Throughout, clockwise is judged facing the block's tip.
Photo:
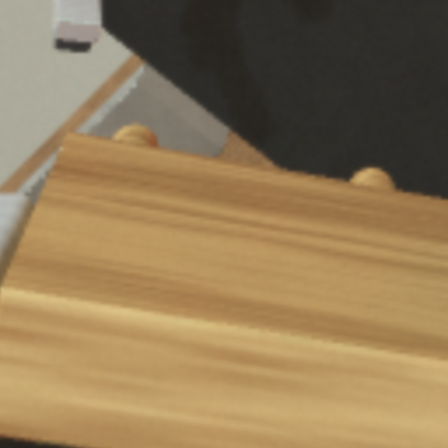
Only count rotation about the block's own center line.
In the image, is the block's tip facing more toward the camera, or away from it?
away

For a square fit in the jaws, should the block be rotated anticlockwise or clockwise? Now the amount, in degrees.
clockwise, 13 degrees
